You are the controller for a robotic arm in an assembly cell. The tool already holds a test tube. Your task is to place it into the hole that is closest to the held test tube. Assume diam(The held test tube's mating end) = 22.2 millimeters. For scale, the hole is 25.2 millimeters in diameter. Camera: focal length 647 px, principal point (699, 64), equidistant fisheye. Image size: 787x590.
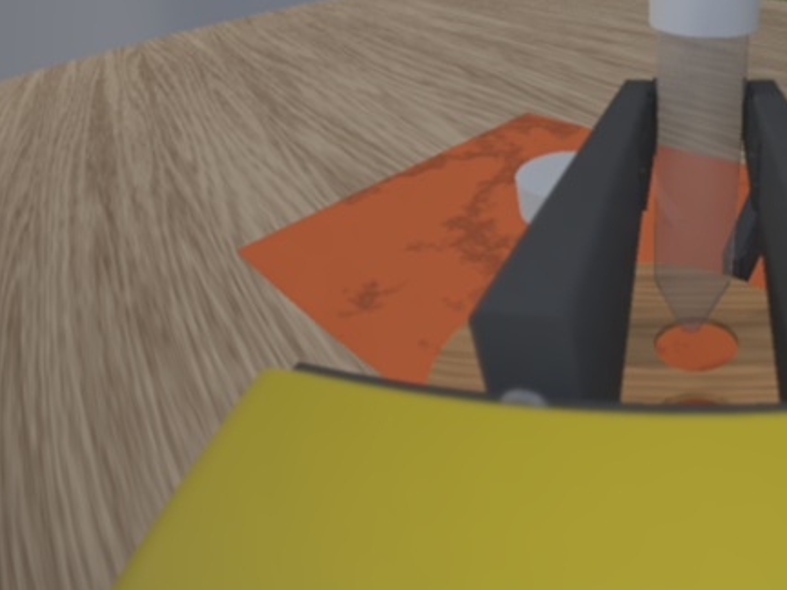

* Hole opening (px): (696, 342)
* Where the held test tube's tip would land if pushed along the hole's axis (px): (690, 333)
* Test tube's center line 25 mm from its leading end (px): (693, 261)
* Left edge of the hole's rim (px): (654, 342)
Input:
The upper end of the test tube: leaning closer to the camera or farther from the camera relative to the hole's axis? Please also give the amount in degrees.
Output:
0 deg
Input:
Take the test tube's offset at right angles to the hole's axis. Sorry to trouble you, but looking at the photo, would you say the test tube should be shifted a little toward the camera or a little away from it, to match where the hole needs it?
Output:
toward
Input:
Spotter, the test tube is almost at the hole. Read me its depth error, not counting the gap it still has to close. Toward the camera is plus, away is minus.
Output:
-5 mm
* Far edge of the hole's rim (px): (695, 316)
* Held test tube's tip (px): (690, 327)
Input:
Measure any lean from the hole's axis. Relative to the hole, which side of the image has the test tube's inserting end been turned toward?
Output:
Left
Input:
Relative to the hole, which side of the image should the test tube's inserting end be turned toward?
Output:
Right
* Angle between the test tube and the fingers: 90 deg
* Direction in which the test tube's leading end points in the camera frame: [-0.04, 0.96, 0.29]
